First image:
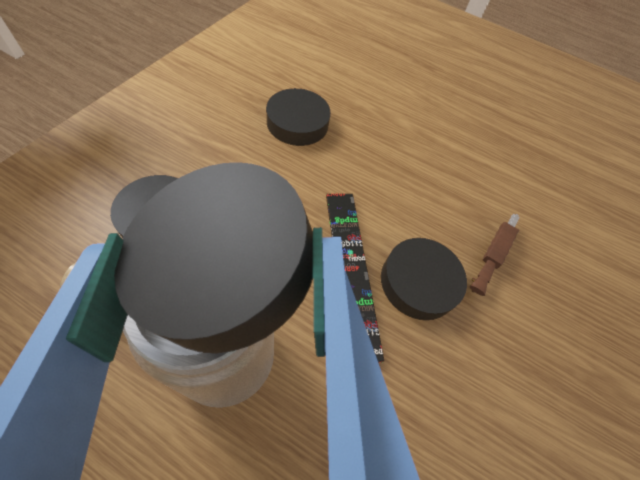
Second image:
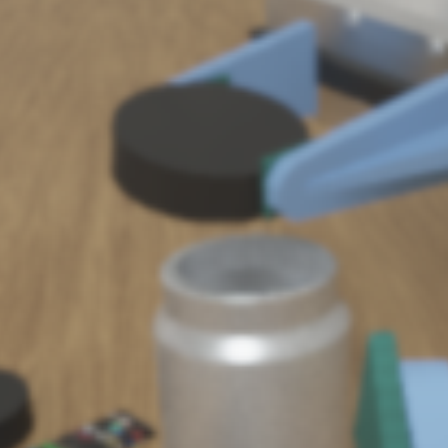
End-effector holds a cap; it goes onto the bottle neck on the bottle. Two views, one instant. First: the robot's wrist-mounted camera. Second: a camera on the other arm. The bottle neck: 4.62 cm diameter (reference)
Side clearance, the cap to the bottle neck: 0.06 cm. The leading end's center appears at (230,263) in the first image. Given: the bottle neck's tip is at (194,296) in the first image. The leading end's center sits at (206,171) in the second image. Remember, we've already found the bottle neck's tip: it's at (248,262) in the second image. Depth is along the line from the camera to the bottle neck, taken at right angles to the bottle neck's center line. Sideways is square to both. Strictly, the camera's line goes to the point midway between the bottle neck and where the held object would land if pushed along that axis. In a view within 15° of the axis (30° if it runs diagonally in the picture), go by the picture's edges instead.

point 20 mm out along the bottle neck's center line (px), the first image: (180,271)
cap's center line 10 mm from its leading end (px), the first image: (215,246)
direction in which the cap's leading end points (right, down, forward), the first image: [0.18, 0.50, 0.85]
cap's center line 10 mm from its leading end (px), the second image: (210,138)
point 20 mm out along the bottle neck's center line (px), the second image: (245,189)
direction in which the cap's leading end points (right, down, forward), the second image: [-0.09, 0.74, 0.66]
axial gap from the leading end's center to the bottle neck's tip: 22.2 mm
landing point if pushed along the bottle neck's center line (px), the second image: (211,251)
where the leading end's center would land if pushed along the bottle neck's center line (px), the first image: (237,291)
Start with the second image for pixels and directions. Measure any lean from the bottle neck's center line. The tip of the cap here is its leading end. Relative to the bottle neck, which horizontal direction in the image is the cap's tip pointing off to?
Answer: Left
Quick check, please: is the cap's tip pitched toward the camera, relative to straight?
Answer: No
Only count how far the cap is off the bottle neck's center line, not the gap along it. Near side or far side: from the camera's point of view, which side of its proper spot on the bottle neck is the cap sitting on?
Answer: Far side
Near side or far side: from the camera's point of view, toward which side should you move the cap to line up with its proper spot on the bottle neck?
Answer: Near side
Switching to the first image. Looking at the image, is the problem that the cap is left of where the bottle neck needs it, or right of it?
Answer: It's right of it.
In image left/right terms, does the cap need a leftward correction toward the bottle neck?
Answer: Yes
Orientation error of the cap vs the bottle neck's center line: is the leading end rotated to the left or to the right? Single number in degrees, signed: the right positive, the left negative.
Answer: 14.7
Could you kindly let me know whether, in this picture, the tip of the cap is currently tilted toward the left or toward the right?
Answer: The tip is tilted toward the right.
